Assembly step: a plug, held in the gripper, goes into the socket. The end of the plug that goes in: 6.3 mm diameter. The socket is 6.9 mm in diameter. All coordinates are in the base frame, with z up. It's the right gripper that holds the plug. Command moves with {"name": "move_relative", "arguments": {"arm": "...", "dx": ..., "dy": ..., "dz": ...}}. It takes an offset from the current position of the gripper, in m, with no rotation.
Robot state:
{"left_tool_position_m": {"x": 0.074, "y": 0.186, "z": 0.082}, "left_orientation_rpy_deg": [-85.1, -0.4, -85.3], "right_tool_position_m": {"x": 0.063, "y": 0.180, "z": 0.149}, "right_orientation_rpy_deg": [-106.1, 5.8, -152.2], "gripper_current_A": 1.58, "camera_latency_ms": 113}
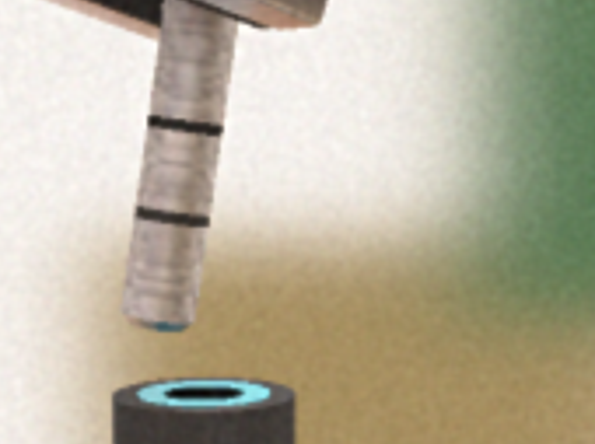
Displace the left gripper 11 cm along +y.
{"name": "move_relative", "arguments": {"arm": "left", "dx": 0.000, "dy": 0.110, "dz": 0.000}}

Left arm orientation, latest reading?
[-85.1, -0.4, -85.3]
